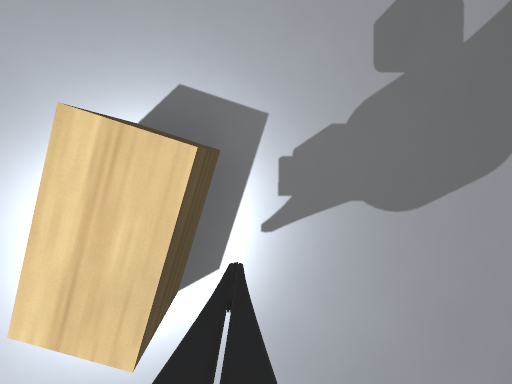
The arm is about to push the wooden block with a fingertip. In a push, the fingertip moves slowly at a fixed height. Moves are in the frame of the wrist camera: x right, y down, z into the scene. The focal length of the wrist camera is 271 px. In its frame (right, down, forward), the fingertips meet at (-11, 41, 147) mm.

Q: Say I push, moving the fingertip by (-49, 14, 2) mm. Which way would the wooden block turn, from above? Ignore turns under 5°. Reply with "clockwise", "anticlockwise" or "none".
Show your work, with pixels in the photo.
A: The push goes from (236, 266) to (146, 291).
In the photo, it goes mostly left.
The center of mass is at (135, 224).
The push's line passes below the center of mass.
Pushing left, below the center of mass, turns it clockwise.
Answer: clockwise
